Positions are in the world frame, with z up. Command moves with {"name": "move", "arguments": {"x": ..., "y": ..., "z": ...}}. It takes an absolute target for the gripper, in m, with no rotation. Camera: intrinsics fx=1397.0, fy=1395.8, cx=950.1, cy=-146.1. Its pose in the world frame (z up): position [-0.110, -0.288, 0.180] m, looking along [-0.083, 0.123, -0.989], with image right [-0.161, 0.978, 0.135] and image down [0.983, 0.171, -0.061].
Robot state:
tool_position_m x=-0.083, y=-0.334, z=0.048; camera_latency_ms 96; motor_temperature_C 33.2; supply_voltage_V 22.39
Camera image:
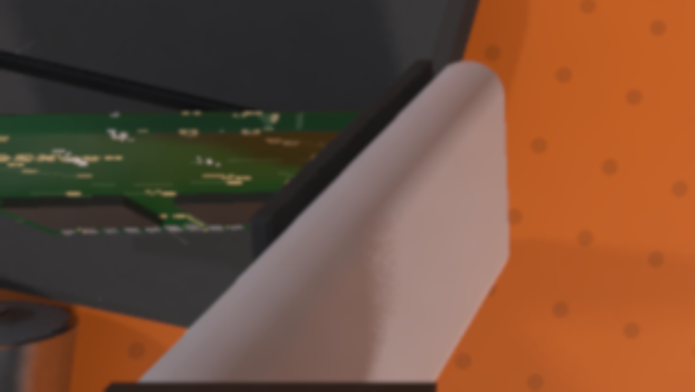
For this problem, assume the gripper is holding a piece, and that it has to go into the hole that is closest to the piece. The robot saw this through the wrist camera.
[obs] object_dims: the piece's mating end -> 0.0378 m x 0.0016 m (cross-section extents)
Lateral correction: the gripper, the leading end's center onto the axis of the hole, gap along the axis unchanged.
{"name": "move", "arguments": {"x": -0.094, "y": -0.353, "z": 0.048}}
